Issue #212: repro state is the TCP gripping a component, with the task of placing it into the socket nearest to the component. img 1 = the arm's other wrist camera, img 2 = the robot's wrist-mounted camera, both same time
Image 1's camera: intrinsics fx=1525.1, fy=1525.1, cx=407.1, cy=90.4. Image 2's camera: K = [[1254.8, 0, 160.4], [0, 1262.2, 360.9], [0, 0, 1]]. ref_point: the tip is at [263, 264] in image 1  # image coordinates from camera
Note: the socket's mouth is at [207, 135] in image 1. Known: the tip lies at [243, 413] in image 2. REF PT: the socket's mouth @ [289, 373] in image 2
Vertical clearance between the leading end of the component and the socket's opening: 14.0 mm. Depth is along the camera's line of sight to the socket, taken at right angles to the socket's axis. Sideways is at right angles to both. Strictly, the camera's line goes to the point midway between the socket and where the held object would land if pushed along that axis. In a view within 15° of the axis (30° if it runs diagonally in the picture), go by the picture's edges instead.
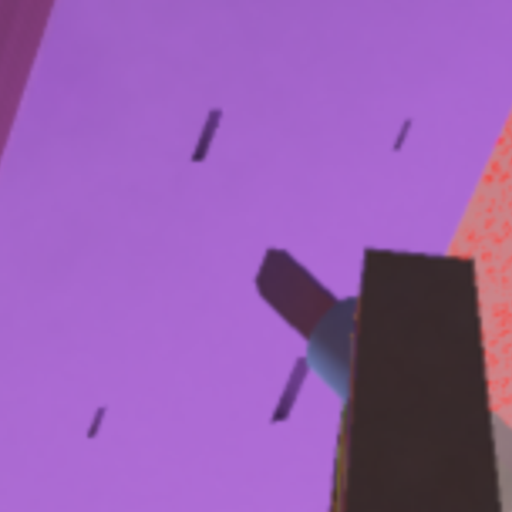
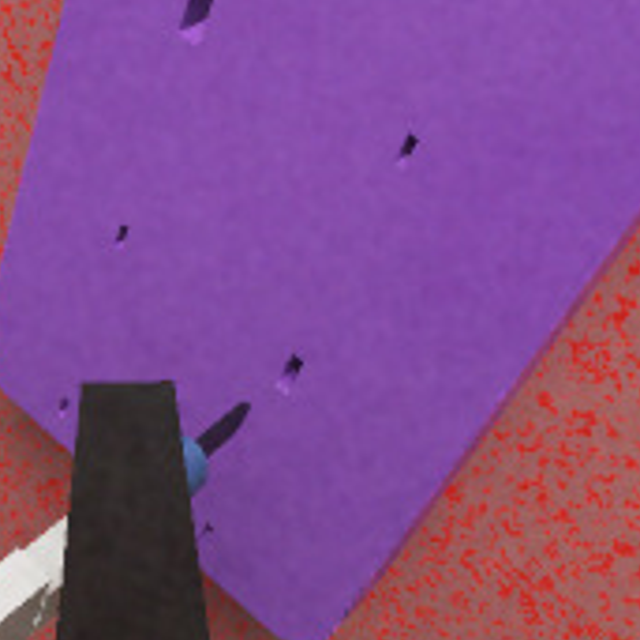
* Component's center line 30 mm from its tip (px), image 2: [51, 573]
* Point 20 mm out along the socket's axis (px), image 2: [184, 459]

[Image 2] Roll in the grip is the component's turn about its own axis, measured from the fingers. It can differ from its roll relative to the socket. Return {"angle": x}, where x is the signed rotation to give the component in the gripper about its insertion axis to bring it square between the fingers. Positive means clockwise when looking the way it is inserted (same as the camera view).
{"angle": -21}

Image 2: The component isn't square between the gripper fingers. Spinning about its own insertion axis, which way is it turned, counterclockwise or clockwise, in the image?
clockwise
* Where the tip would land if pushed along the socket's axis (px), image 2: [315, 354]

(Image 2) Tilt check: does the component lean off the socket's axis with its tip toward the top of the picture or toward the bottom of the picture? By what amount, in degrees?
0 degrees

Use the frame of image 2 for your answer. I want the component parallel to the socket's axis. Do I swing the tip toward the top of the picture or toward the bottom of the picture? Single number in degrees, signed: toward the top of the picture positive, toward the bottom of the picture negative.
0
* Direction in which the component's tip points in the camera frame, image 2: [0.62, -0.45, 0.64]
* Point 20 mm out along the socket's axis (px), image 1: [339, 254]
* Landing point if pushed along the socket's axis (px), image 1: [176, 180]

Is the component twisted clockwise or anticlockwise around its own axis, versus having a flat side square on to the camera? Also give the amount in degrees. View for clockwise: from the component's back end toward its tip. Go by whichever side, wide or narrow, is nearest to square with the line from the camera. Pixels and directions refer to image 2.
Can't tell exactly from this view: probably between 11 degrees anticlockwise and 43 degrees anticlockwise. I'd look again from closer, or from another side.
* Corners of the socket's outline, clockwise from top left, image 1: [210, 110], [224, 110], [204, 160], [191, 160]

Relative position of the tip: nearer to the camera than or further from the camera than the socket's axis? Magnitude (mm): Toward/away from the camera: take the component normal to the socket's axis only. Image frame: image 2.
Nearer, 5.2 mm

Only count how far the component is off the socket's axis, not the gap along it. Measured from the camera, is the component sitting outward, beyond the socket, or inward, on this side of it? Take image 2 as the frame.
Inward

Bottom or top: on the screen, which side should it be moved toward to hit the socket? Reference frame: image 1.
top

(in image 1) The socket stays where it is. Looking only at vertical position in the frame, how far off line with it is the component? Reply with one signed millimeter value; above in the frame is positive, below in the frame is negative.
-5.1 mm
